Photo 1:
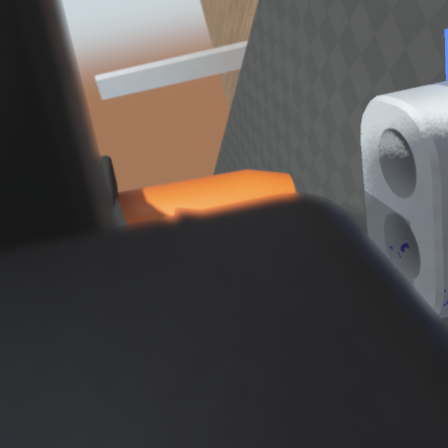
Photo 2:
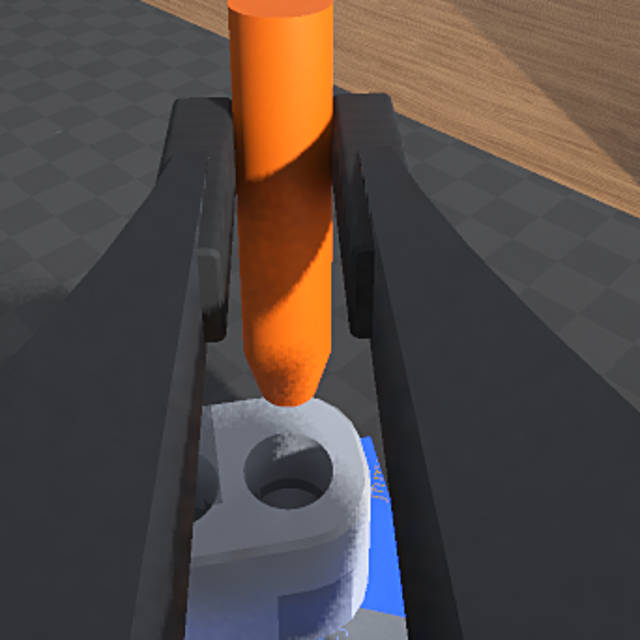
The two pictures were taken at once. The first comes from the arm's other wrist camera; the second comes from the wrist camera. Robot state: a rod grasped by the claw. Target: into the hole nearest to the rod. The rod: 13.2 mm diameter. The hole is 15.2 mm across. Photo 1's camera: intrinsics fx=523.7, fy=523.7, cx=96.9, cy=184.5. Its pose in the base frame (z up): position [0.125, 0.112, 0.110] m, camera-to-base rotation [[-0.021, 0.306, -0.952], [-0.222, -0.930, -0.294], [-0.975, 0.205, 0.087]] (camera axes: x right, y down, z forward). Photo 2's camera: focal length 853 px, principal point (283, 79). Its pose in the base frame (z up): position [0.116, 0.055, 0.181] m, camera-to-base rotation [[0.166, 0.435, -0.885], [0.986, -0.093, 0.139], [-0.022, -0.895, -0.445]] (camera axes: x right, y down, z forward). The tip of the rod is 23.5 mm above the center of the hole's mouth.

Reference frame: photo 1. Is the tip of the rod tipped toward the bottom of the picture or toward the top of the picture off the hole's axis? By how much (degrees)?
Down, 2 degrees
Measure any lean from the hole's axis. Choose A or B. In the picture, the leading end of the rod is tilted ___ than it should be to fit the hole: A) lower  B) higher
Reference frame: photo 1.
A
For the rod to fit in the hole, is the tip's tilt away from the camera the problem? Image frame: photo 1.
No
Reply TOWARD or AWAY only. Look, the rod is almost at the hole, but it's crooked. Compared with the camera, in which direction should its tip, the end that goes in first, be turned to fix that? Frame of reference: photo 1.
AWAY
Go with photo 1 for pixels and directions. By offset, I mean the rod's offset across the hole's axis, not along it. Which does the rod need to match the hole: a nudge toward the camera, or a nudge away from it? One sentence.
It needs a nudge away from the camera.
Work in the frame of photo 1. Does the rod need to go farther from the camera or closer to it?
Farther from the camera, by 4 mm.
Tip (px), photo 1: (291, 193)
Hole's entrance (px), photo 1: (396, 163)
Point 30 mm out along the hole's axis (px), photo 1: (254, 192)
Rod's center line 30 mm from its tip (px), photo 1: (148, 217)
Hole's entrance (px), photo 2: (288, 469)
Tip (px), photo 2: (287, 386)
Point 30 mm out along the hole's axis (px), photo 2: (284, 334)
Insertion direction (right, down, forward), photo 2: [0.02, 0.90, 0.44]
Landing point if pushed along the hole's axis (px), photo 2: (290, 490)
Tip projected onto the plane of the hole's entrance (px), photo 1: (407, 170)
